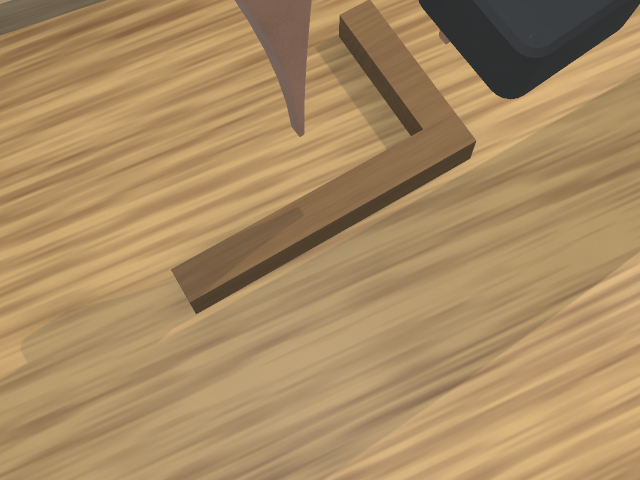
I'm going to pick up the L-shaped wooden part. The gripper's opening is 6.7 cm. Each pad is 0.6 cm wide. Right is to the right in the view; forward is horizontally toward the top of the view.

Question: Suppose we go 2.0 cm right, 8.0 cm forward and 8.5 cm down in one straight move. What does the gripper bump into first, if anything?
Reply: Nothing
